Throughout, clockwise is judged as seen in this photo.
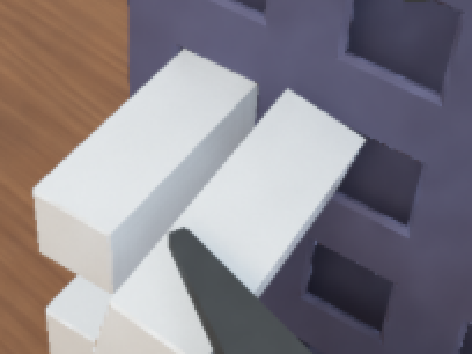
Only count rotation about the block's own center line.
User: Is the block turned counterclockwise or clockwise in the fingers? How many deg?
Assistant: 14° clockwise
